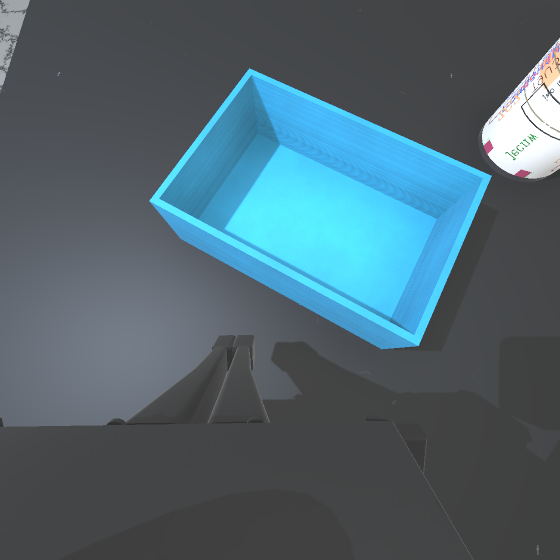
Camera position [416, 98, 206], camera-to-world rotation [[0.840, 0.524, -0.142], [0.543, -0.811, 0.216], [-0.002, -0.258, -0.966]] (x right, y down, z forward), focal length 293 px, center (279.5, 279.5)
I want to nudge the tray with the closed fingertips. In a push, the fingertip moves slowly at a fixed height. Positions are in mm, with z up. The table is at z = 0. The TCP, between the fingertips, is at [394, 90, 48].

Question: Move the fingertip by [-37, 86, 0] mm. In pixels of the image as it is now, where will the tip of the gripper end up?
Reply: [267, 191]

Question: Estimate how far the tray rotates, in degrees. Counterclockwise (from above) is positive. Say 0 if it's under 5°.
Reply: -23
